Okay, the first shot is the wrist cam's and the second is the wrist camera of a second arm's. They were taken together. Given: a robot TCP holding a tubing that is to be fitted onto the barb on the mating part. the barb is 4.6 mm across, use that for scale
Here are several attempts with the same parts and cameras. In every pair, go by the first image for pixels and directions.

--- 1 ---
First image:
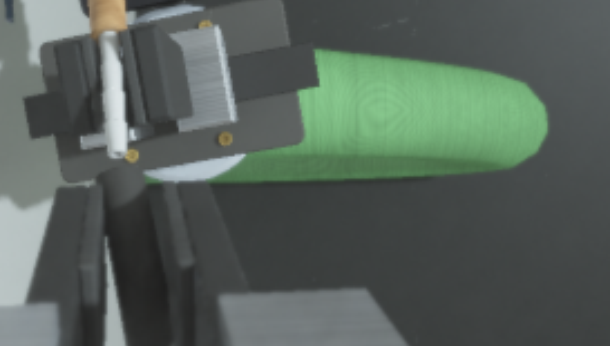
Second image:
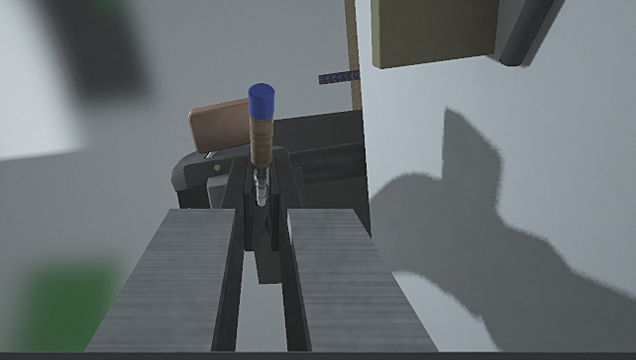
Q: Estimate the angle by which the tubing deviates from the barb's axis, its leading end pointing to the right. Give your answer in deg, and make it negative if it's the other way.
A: -6.8
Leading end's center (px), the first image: [119, 174]

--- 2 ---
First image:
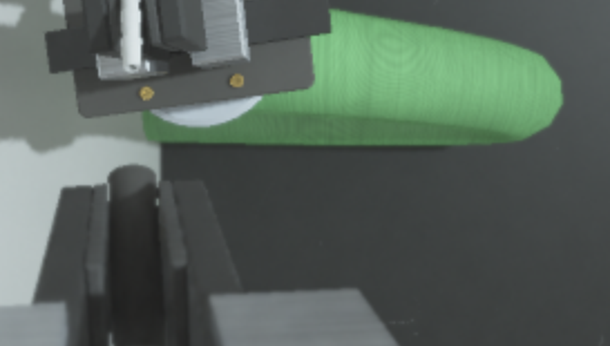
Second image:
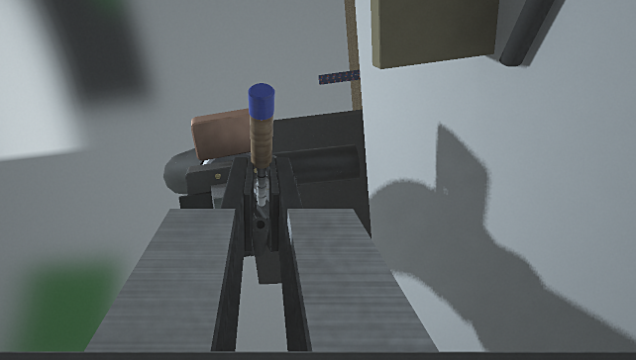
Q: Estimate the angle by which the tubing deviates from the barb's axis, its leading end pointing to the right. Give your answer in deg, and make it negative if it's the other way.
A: -1.4
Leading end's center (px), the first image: [131, 175]

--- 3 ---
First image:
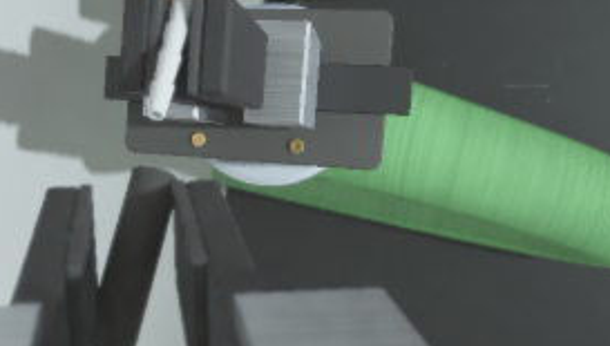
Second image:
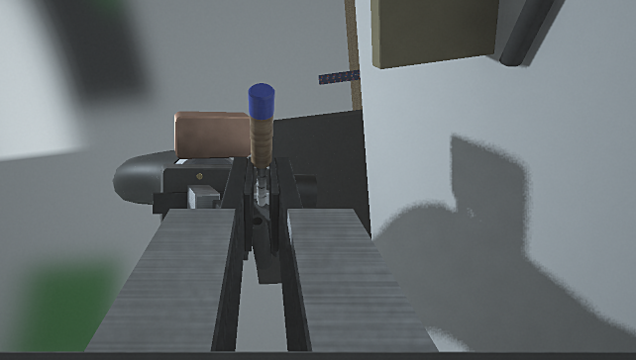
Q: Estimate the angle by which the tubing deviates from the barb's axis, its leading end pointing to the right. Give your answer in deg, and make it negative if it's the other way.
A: 2.3
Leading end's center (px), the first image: [156, 174]

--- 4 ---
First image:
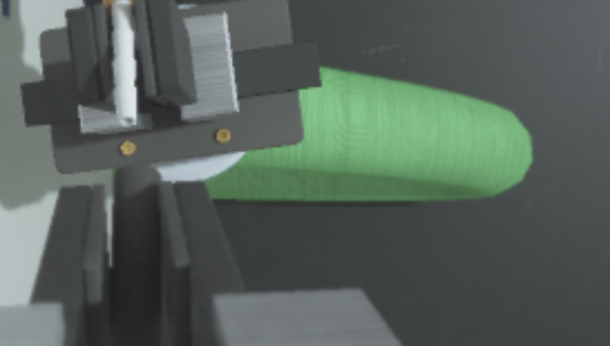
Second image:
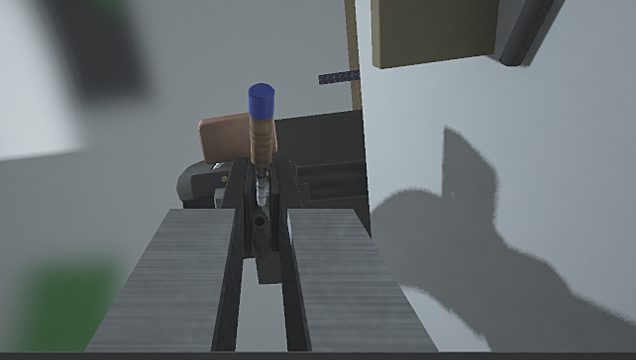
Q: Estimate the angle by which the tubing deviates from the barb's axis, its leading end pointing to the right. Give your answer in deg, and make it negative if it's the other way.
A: 3.4
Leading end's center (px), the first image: [137, 175]
